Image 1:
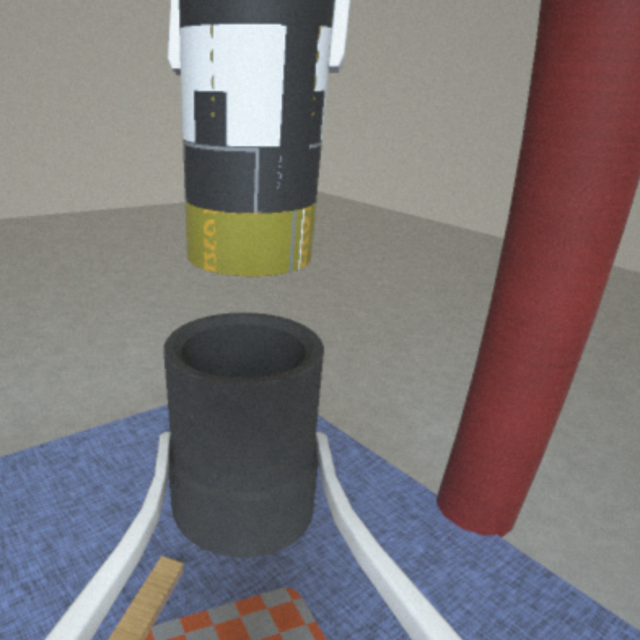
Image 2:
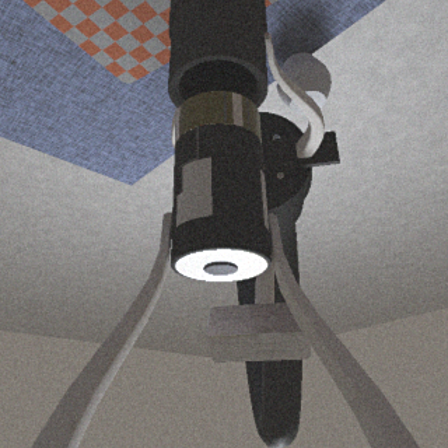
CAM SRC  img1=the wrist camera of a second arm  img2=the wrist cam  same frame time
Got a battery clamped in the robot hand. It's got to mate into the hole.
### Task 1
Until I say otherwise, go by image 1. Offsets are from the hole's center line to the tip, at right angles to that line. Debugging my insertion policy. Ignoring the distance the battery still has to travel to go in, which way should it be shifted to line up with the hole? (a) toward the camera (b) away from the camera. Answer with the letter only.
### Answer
a
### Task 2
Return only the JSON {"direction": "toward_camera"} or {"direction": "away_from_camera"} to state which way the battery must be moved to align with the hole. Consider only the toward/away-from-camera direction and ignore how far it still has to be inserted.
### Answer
{"direction": "toward_camera"}
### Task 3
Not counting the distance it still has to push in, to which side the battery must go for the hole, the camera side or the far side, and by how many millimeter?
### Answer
To the camera side, 8.8 mm.
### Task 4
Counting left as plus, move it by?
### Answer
1.2 mm
